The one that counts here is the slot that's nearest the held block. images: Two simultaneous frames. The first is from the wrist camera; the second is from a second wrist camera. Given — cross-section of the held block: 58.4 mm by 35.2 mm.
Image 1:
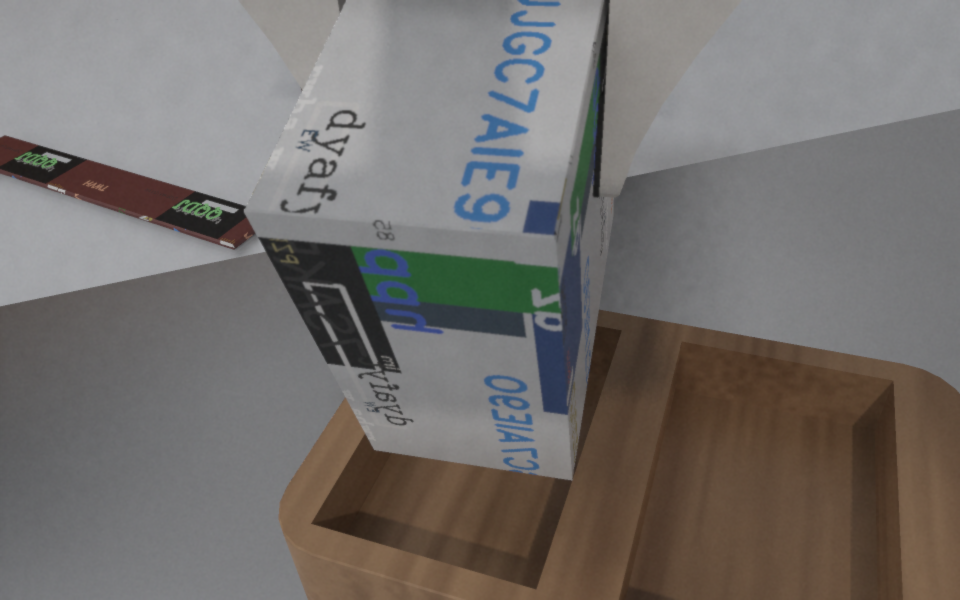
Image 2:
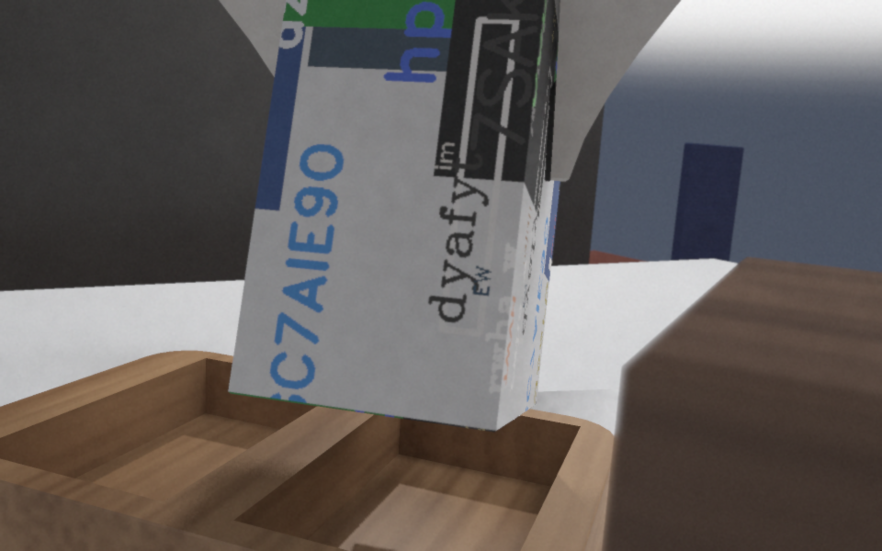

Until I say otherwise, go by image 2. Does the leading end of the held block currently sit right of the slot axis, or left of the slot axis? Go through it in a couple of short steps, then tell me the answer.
Bottom at [413, 400], slot at [437, 465]
Gap along the axis ≈ 15.3 mm
Pushed straight in, it lands at [408, 488]
Its miss has a component of 27.7 px left
Scale that way ≈ 5.77 px/mm
Offset = 27.7 / 5.77 = 4.8 mm
So: Left
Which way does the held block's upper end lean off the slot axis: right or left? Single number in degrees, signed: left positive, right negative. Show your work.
Bottom at [413, 400]
50 mm back along its center line: [450, 104]
If it were straight, that would be at [431, 85]
The difference has a component of 18.7 px right
At about 6.23 px/mm, that's 18.7 / 6.23 = 3.0 mm
Its upper end leans asin(3.0 / 50) = 3° that way, so its bottom points left
So: -3
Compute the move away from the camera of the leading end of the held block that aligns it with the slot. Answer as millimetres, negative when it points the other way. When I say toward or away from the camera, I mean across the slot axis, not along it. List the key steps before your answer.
Image 2: bottom at [413, 400], slot at [437, 465]
Image 1: bottom at [503, 324], slot at [483, 416]
Let g be the gap along the axis, d the offset away from image 2's camera, and s the offset to the right in image 2
s ≈ -4.8 mm
In image 2 it looks 9.9 mm out along the axis: 0.91 g + 0.41 d + 0.01 s = 9.9
In image 1 it looks 17.1 mm out along the axis: 0.67 g - 0.74 d + 0.05 s = 17.1
Solving: g = 15.3 mm, d = -9.6 mm
So: +9.6
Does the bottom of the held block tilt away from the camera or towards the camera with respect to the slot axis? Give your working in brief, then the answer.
If it were straight, the held block would be seen about 70° from end-on
It's seen about 85° from end-on
Its upper end leans 85 - 70 = 15° away from the camera, so its bottom points towards the camera
So: Towards
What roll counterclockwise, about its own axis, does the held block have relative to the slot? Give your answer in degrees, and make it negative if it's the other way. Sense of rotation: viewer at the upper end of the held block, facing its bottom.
+6
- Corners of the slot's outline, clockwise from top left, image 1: [446, 297], [621, 330], [536, 589], [310, 523]
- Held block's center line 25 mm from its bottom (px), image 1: [488, 243]
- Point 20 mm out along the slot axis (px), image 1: [476, 341]
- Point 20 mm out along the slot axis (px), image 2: [444, 357]
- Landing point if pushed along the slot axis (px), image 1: [506, 380]
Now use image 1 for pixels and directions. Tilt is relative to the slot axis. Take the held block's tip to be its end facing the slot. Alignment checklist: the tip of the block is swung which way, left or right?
right
